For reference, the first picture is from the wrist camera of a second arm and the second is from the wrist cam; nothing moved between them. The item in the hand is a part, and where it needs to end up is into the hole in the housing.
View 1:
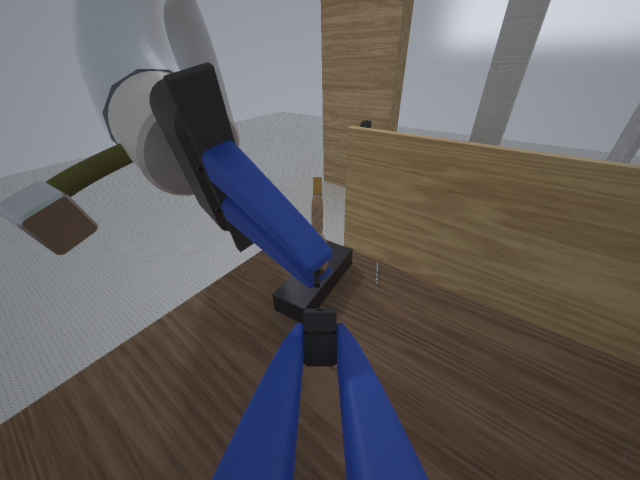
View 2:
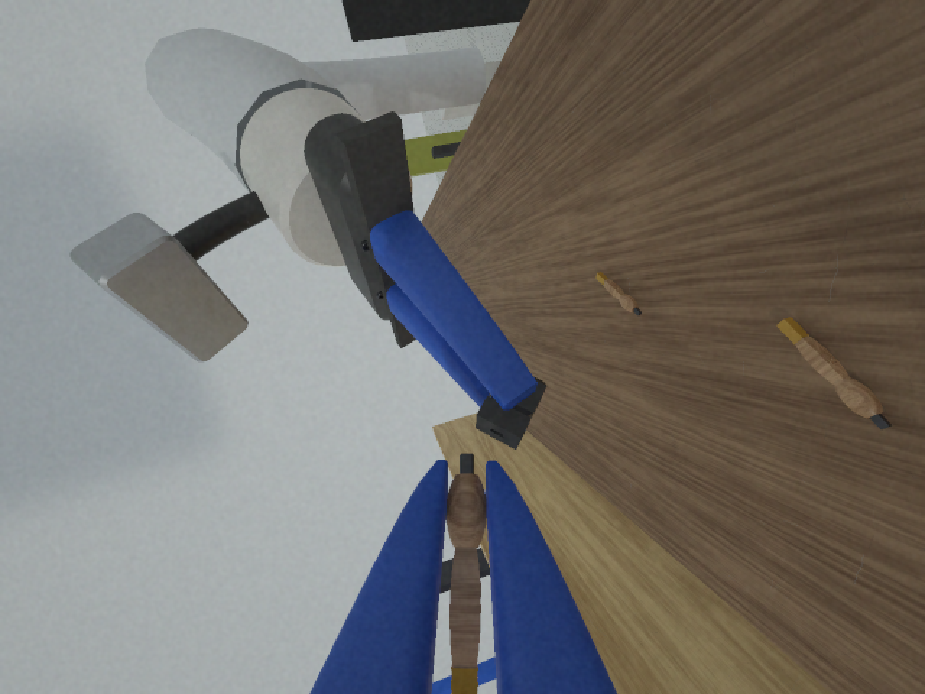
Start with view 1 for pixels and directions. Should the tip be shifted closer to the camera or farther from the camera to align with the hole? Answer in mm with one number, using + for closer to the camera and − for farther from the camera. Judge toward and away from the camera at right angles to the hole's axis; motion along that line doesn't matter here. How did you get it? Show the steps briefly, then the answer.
View 1: tip at (316, 285), hole at (319, 310)
View 2: tip at (467, 454), hole at (496, 433)
Let g be the gap along the axis, d the offset away from view 1's camera, and s the offset to the right in view 1
s ≈ -1.4 mm
In view 1 it looks 11.3 mm out along the axis: 0.99 g + 0.12 d = 11.3
In view 2 it looks -5.6 mm across the axis (right is positive): 1.0 d + 0.08 s = -5.6
Solving: g = 12.1 mm, d = -5.5 mm
Answer: -5.5
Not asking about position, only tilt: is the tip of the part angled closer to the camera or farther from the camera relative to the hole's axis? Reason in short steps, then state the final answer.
If it were straight, the part would be seen about 88° from end-on
It's seen about 117° from end-on
Its back end leans 117 - 88 = 29° farther from the camera, so its tip points closer to the camera
Answer: closer
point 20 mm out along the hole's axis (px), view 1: (319, 269)
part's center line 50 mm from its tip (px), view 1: (317, 207)
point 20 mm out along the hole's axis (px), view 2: (470, 483)
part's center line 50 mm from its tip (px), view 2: (465, 631)
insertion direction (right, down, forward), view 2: [0.49, -0.76, 0.43]
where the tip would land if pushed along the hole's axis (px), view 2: (483, 424)
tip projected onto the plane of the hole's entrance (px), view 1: (316, 311)
